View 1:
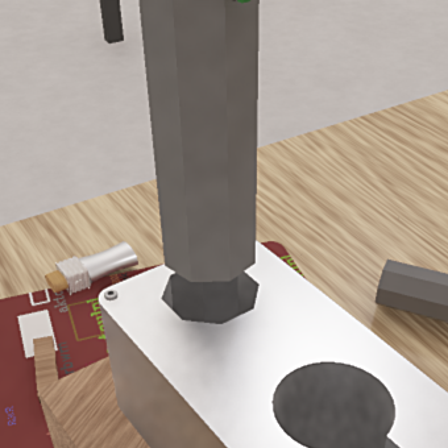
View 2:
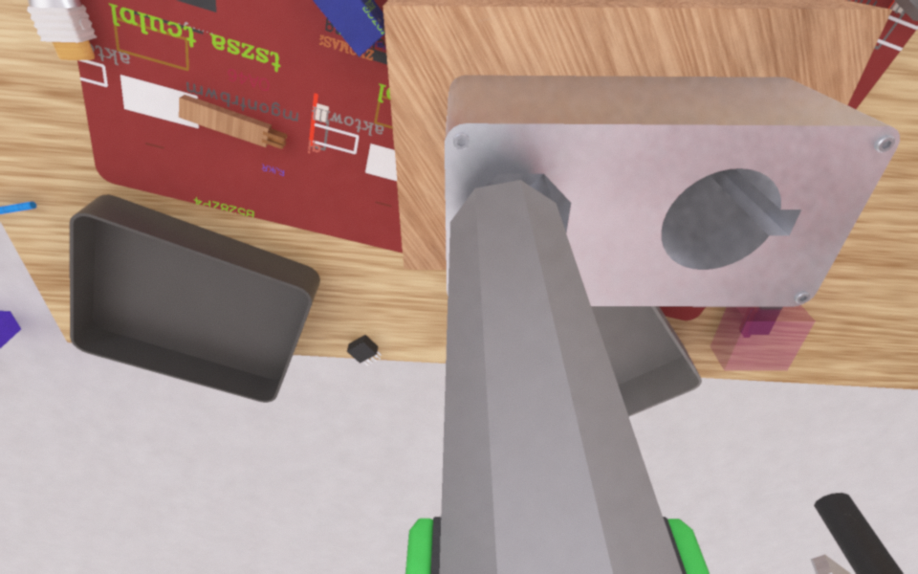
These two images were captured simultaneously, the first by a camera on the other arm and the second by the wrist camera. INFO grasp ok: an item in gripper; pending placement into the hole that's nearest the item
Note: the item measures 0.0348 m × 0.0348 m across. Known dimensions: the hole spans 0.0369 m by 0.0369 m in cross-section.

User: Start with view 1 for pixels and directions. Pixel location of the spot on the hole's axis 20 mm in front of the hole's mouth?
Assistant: (209, 250)
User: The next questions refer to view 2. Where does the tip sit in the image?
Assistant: (505, 231)
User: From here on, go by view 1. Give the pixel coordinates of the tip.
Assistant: (210, 253)
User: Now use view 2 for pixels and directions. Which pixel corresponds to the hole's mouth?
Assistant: (517, 221)
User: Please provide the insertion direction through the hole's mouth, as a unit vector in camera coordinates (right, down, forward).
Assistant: [0.00, -0.60, 0.80]
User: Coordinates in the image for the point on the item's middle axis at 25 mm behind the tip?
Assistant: (511, 274)
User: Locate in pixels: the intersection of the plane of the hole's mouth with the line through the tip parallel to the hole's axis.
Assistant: (502, 212)
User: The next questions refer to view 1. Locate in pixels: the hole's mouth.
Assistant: (210, 291)
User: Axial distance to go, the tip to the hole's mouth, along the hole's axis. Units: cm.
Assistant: 1.37 cm
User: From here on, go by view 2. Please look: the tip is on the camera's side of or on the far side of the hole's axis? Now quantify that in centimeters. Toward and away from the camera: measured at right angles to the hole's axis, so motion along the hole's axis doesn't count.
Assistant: 0.49 cm to the camera's side
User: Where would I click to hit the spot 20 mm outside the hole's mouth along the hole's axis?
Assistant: (523, 251)
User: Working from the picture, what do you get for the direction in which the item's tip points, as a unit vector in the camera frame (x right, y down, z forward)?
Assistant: [0.00, -0.60, 0.80]
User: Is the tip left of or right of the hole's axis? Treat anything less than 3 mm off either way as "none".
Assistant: Left
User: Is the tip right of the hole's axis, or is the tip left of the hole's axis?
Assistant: Left
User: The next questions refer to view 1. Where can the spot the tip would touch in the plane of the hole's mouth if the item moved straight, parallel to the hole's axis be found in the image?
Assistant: (211, 280)
